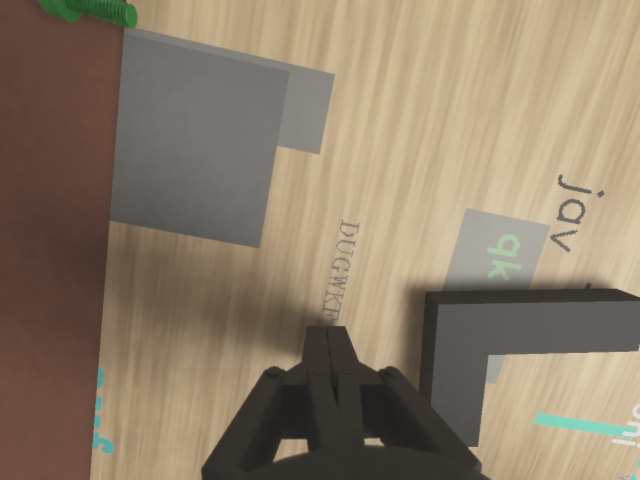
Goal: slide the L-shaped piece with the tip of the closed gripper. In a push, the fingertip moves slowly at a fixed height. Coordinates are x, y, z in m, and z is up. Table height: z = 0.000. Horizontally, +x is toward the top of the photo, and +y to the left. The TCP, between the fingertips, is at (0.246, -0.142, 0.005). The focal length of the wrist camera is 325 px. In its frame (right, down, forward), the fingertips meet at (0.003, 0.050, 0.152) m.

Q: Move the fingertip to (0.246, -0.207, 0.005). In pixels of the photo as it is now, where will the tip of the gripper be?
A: (460, 343)

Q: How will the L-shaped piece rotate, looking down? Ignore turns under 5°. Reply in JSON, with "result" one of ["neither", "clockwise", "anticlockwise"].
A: {"result": "neither"}
